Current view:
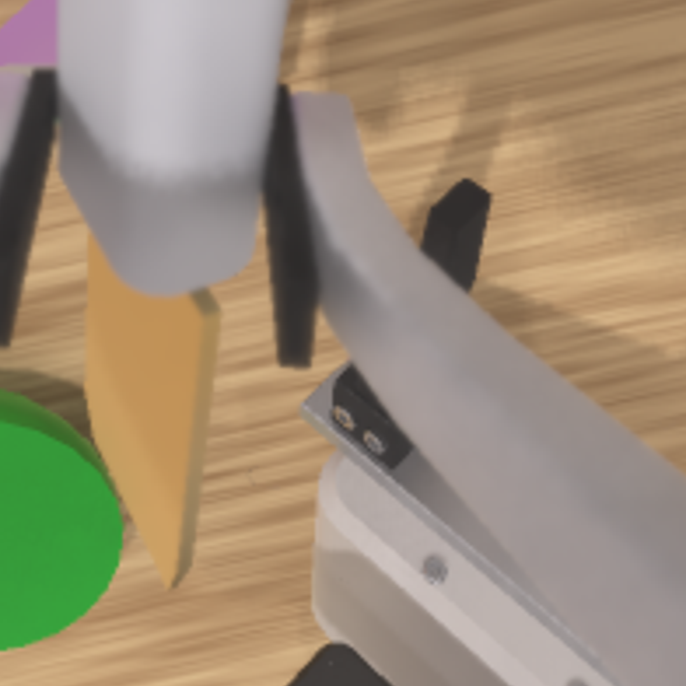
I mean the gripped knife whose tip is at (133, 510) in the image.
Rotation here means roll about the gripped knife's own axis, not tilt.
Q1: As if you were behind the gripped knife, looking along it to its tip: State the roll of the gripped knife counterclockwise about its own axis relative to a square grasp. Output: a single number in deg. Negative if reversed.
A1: 27.8
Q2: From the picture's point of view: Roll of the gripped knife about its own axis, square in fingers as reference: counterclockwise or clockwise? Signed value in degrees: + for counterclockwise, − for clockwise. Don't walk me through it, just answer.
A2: 27.8
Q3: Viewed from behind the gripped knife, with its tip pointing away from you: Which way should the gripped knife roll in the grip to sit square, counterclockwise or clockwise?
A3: Clockwise
